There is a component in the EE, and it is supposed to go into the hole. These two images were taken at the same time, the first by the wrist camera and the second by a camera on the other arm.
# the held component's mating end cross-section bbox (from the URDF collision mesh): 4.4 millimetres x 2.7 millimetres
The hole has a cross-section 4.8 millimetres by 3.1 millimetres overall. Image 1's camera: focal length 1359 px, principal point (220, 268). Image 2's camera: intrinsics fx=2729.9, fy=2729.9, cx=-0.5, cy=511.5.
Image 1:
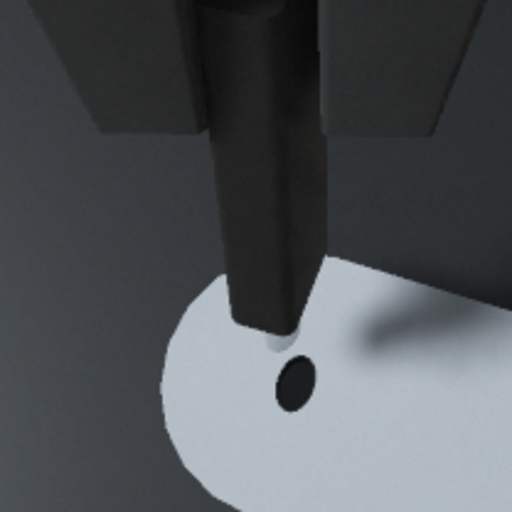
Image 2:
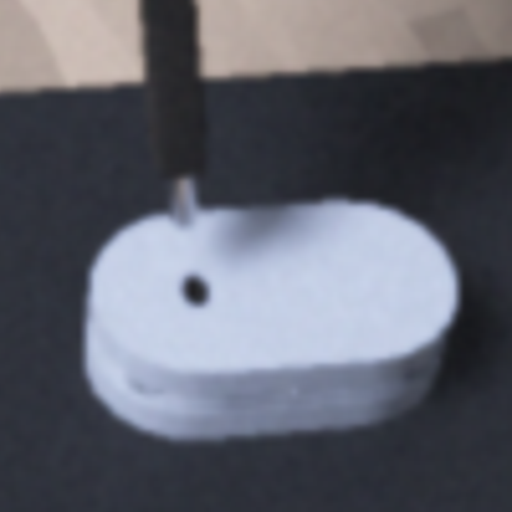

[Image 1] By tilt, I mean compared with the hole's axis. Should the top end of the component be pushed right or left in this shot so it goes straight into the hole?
Left.
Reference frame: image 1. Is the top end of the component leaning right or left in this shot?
Right.
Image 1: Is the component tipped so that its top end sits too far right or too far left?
right
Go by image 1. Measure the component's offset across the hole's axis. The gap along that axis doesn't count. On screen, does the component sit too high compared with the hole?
Yes
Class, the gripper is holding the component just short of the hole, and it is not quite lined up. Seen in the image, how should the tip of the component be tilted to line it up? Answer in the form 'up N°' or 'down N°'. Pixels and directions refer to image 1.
up 22°
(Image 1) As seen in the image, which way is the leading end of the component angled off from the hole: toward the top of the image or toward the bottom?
bottom
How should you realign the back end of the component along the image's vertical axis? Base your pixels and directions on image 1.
Tilt it down
